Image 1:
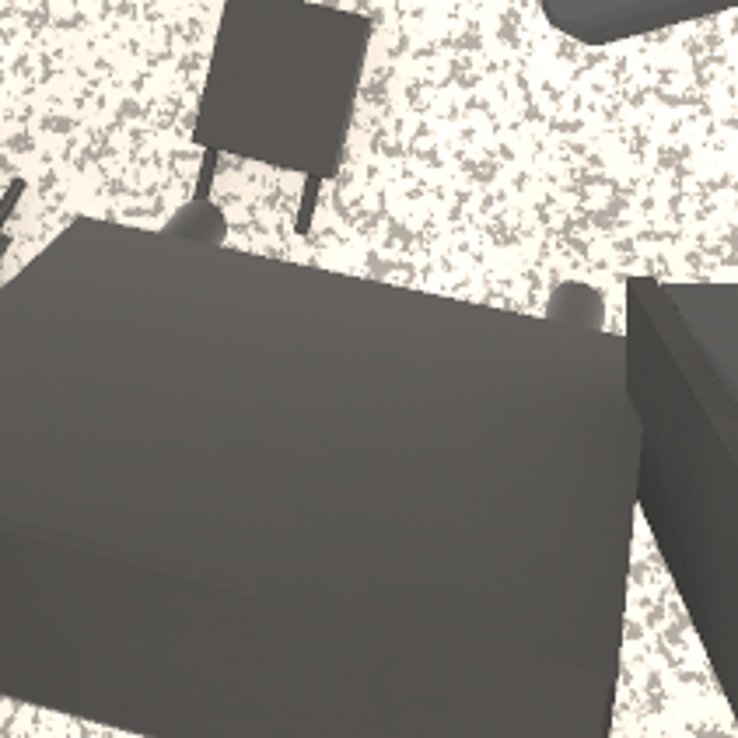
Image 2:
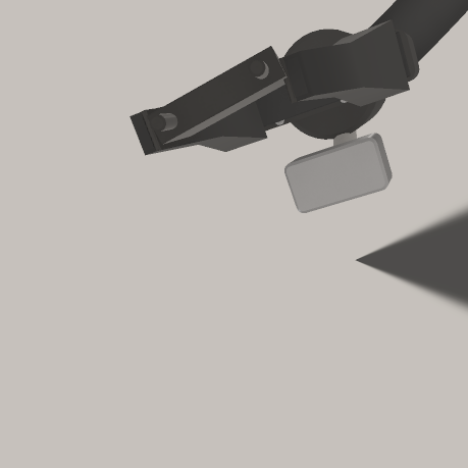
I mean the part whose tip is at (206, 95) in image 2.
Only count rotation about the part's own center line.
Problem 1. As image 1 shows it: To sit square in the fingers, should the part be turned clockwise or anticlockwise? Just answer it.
anticlockwise
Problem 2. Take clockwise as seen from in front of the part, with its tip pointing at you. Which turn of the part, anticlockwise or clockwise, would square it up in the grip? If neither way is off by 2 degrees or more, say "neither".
clockwise
